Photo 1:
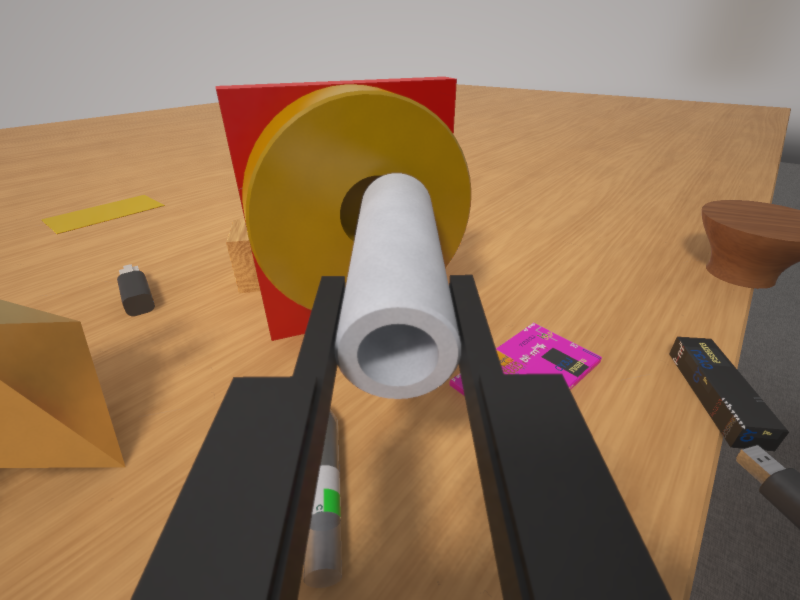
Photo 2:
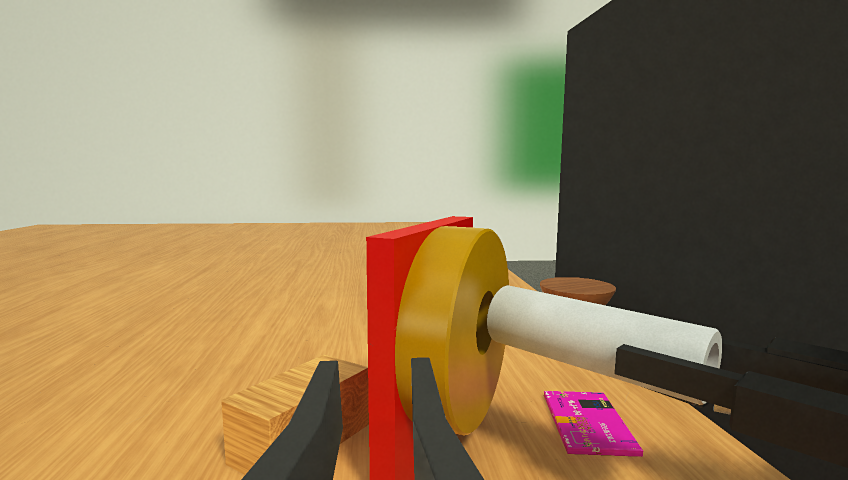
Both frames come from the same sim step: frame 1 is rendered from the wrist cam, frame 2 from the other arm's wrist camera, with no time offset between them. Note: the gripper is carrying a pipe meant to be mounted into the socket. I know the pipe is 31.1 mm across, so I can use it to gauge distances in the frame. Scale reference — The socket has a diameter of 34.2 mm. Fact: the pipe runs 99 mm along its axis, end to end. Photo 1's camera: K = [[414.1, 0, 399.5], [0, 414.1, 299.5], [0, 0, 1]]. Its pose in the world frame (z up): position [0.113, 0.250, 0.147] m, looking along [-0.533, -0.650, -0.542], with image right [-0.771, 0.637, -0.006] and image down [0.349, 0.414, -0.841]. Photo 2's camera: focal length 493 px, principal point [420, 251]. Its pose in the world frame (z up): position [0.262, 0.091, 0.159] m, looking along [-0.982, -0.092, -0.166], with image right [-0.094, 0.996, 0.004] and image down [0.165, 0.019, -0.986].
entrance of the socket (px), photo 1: [376, 212]
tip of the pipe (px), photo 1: [396, 208]
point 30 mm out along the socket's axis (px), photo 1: [399, 237]
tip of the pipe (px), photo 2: [504, 313]
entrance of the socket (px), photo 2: [486, 322]
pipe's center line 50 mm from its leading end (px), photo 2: [593, 336]
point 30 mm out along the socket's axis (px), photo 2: [543, 330]
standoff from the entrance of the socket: 8.0 mm
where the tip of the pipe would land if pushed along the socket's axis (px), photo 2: [490, 312]
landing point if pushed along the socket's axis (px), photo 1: [390, 202]
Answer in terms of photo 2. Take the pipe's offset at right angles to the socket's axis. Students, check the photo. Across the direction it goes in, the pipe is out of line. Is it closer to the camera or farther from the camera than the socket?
Farther
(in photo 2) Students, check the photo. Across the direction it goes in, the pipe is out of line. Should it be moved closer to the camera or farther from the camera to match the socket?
Closer
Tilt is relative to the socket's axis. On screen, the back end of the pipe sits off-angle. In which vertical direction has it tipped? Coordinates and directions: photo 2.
Down
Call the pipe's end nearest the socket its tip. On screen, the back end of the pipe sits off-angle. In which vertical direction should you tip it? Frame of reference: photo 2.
Up
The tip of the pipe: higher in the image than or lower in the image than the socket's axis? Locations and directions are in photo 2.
higher
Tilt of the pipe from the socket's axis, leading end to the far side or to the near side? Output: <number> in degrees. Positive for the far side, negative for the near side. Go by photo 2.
19
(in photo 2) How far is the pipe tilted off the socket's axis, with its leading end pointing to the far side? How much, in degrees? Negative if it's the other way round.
19
